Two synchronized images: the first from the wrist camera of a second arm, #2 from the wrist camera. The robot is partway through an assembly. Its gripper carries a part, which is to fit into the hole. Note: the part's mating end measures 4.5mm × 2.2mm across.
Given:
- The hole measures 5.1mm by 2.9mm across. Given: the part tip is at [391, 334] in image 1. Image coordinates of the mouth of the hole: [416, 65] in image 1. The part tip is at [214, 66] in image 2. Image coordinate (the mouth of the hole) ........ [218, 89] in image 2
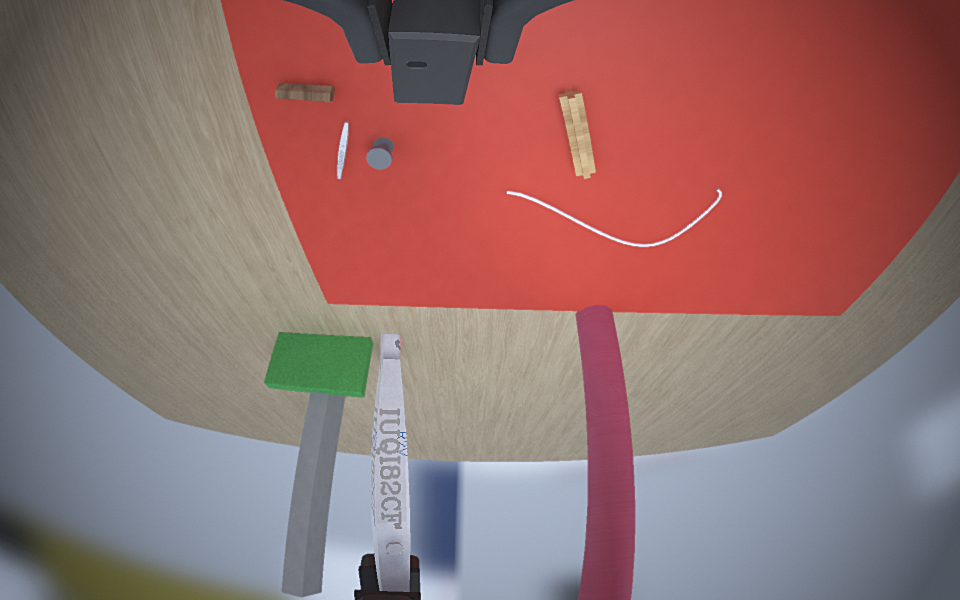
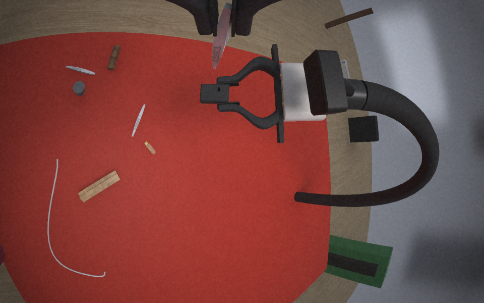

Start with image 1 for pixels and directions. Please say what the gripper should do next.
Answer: Tilt the part's tail end 3° right and 7° farther from the camera, pivoting on its leading end. Twist it 15° counterclockwise, as seen from its tail end. Move the part 0.0033 m right and 0.0010 m closer to the camera. Then slide it straight in.

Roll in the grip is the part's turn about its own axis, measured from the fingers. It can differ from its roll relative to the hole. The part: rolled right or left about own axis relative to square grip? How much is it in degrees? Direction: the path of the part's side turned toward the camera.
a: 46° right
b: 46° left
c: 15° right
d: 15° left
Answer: c
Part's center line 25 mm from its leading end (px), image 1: [388, 446]
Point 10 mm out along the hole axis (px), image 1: [414, 96]
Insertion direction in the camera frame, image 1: [0.00, -1.00, 0.02]
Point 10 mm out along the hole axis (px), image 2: [218, 87]
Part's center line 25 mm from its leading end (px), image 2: [217, 53]
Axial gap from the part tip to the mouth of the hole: 0.0670 m
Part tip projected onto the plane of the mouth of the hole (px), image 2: [218, 86]
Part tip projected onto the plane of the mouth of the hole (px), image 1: [403, 66]
